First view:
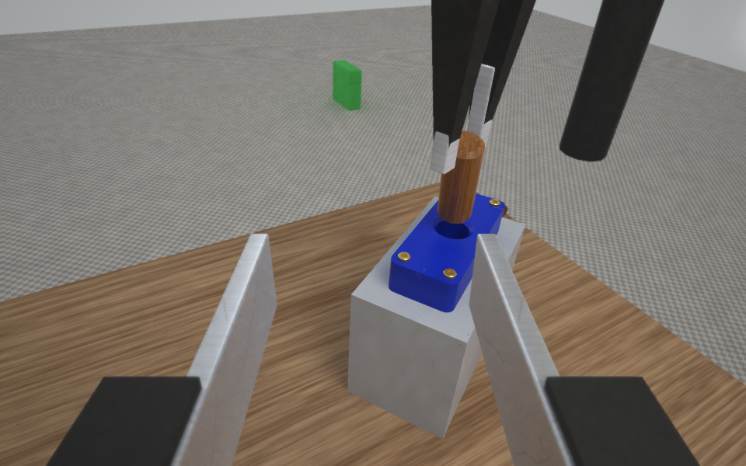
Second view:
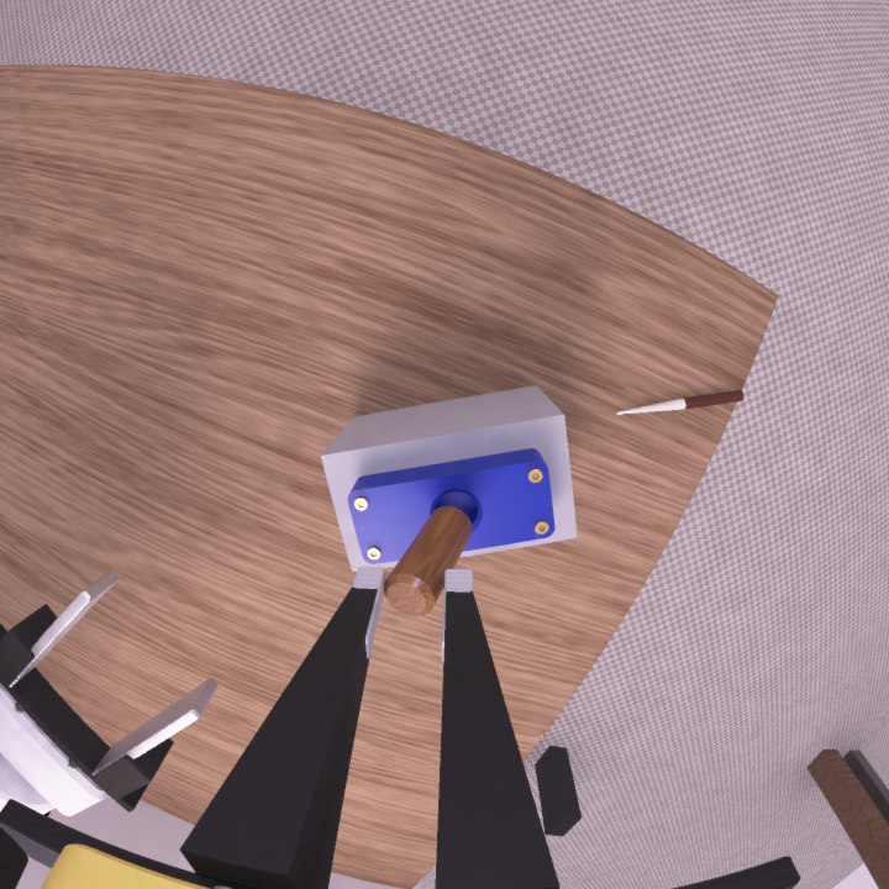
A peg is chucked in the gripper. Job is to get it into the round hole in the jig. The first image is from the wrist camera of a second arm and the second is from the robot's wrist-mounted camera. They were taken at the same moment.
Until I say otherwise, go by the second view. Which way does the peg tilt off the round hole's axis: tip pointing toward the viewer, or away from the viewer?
Toward
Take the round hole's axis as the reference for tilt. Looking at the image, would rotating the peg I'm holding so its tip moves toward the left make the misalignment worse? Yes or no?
No
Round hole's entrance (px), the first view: (453, 226)
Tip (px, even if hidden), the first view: (454, 212)
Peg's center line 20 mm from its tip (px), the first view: (458, 185)
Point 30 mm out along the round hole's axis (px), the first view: (462, 174)
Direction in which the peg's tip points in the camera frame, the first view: [0.04, 0.60, 0.80]
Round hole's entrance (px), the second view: (456, 513)
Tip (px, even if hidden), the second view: (452, 523)
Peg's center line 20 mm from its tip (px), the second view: (434, 552)
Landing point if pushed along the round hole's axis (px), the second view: (452, 513)
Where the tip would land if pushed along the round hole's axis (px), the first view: (451, 228)
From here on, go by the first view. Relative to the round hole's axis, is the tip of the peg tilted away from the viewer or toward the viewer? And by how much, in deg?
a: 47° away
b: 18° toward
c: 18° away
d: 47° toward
c
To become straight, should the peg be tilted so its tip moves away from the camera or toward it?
It should be tilted so its tip moves toward the camera.
